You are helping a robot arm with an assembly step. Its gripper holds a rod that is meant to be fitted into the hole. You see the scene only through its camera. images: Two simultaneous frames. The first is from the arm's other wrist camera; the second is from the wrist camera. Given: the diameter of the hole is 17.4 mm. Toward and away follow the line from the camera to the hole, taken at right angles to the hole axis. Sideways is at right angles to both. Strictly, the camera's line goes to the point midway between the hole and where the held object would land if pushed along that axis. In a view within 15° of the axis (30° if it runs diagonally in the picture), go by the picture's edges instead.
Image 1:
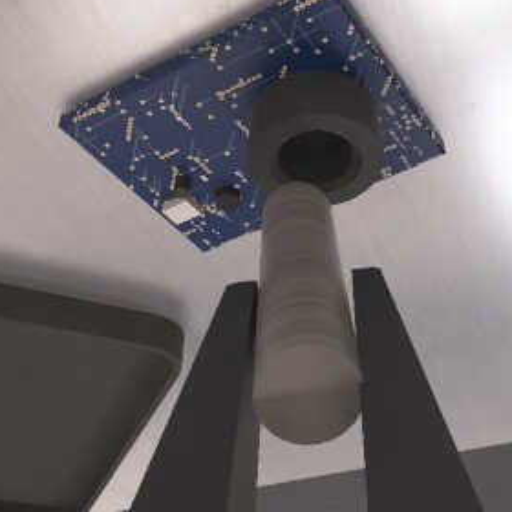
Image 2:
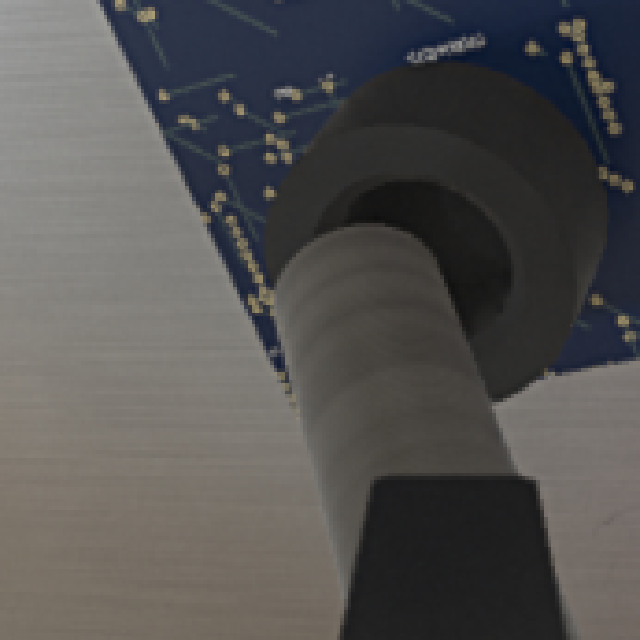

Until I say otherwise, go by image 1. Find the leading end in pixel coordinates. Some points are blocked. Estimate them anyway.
(297, 215)
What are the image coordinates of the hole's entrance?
(316, 163)
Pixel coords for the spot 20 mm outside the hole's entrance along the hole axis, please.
(320, 236)
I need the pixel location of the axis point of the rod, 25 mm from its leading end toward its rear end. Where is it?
(300, 268)
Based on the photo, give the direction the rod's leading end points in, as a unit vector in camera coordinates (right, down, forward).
[-0.04, -0.19, 0.98]
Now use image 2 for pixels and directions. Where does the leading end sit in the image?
(358, 297)
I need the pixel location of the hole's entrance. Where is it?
(417, 272)
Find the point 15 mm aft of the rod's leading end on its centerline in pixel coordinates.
(393, 408)
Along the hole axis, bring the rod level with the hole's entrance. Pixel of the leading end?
(402, 225)
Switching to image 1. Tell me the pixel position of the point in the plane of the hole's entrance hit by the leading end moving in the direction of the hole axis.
(295, 170)
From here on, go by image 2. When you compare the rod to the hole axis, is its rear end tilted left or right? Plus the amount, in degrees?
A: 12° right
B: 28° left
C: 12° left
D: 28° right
D
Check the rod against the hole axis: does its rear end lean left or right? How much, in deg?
28° right
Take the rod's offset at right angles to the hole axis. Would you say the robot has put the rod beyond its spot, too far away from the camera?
No
